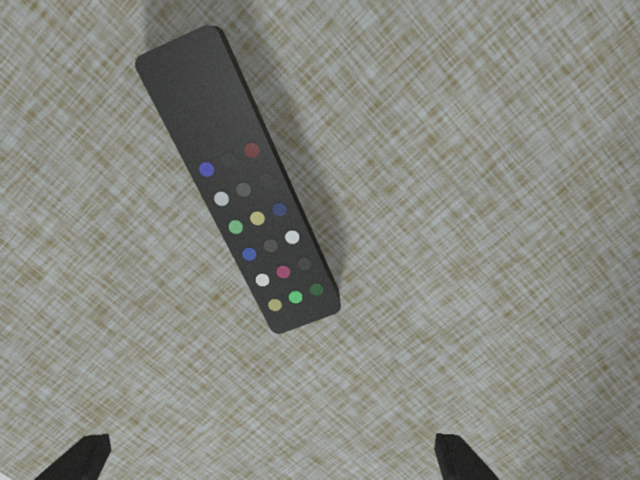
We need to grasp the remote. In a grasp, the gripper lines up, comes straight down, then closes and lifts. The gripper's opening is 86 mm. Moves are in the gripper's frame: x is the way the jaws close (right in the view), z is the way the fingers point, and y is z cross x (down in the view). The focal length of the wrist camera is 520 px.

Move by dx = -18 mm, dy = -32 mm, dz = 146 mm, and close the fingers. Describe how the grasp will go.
It's held firmly, and lifts cleanly.

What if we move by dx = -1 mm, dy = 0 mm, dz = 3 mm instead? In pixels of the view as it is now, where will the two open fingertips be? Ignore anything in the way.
[110, 432] and [427, 432]

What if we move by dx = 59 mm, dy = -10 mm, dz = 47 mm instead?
[330, 320] and [578, 320]

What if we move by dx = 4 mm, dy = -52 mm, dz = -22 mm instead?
[50, 311] and [504, 312]
